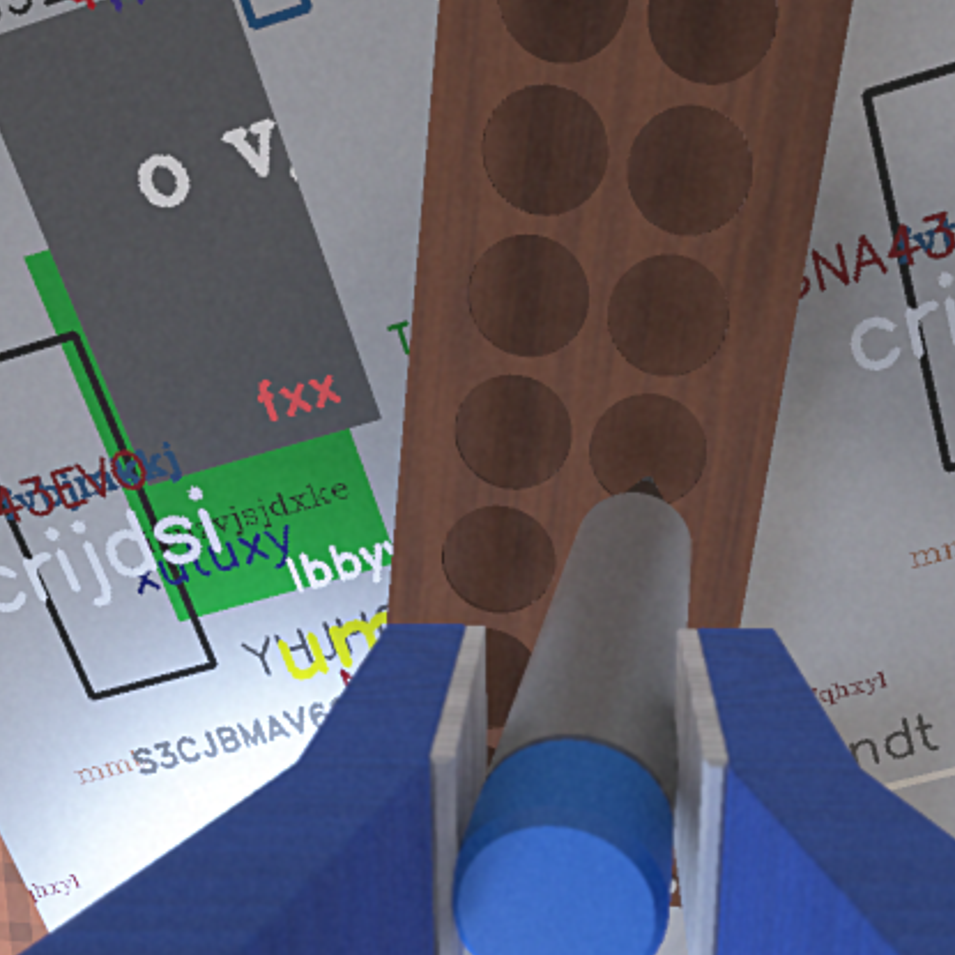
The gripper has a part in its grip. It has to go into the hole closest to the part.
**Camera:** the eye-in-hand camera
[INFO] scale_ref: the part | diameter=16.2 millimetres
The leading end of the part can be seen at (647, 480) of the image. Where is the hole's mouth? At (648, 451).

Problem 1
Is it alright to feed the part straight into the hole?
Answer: No. Tilt the part's back end 4° to the right, pivoting on its leading end. Then slide it straight in.
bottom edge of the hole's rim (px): (647, 507)
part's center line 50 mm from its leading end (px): (624, 590)
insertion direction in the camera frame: [0.02, -0.27, 0.96]
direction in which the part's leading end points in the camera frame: [0.09, -0.28, 0.96]
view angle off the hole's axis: 14°

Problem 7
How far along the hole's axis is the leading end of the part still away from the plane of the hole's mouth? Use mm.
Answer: Unclear when looking along the axis: roughly 0 to 20 mm. A side view would settle it.
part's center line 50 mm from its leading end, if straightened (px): (649, 587)
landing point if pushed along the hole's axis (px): (647, 459)
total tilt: 4°
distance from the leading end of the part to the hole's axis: 1.4 mm
